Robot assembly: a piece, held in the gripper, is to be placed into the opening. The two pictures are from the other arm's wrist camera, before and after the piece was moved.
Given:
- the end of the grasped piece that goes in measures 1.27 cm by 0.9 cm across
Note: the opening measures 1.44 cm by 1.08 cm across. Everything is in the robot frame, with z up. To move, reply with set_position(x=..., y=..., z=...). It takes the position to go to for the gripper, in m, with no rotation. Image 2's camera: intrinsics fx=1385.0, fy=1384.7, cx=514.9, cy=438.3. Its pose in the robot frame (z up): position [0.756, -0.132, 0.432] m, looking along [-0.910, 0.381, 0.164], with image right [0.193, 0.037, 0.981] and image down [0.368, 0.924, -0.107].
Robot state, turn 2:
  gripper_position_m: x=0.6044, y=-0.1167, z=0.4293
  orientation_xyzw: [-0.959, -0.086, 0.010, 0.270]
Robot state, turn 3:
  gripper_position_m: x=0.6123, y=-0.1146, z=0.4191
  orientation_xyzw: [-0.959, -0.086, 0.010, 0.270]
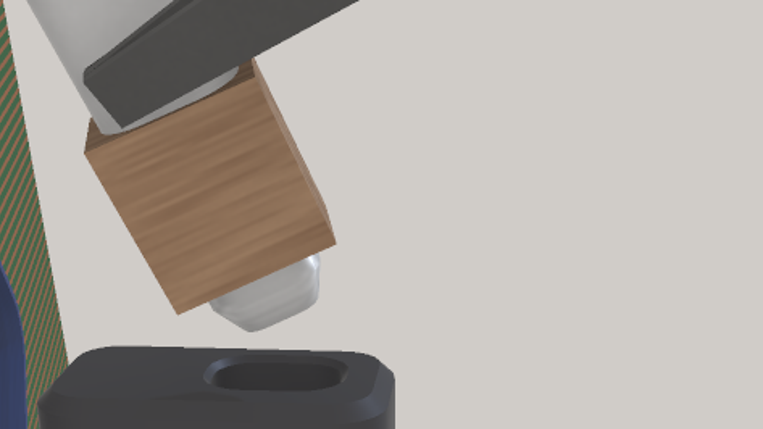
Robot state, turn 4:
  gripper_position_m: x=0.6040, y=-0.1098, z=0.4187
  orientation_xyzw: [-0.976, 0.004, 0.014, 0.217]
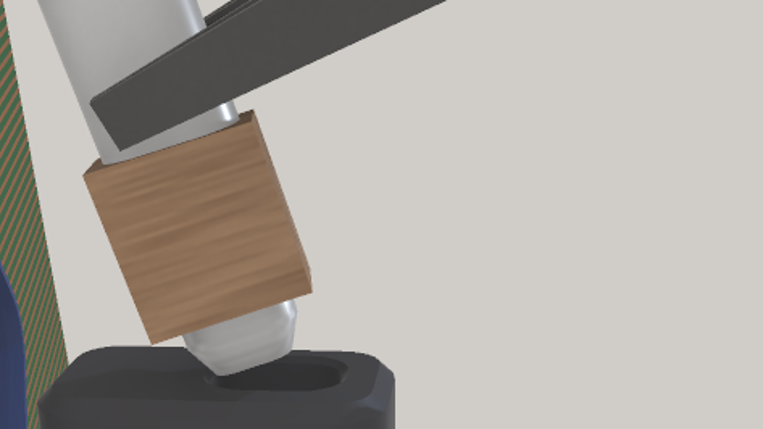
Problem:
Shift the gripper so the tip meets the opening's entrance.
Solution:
set_position(x=0.6044, y=-0.1081, z=0.4210)

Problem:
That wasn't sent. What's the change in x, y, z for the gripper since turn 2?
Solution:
x=-0.0004, y=0.0069, z=-0.0106

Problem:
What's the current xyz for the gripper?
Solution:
x=0.6040, y=-0.1098, z=0.4187

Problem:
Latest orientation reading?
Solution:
[-0.976, 0.004, 0.014, 0.217]
